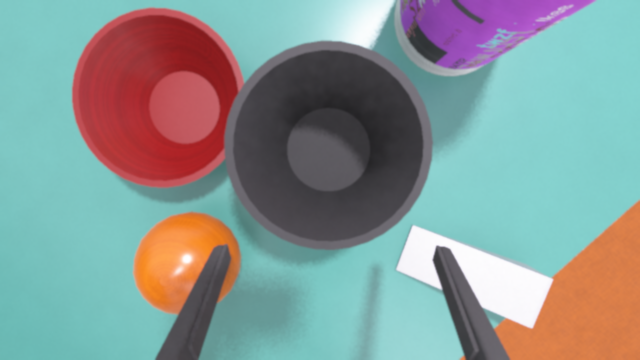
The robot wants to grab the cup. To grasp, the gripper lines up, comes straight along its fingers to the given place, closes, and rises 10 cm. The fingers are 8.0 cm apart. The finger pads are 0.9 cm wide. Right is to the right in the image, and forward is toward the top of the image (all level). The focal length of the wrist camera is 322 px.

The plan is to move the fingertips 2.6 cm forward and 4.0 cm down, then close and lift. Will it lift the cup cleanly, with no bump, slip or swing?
Yes

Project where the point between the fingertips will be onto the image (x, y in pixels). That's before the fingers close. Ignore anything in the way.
[330, 178]

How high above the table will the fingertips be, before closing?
3.4 cm

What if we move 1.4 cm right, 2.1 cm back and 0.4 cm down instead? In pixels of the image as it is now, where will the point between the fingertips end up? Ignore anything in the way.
[366, 298]

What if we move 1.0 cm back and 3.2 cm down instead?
[330, 252]

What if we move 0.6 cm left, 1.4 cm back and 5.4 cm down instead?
[320, 246]
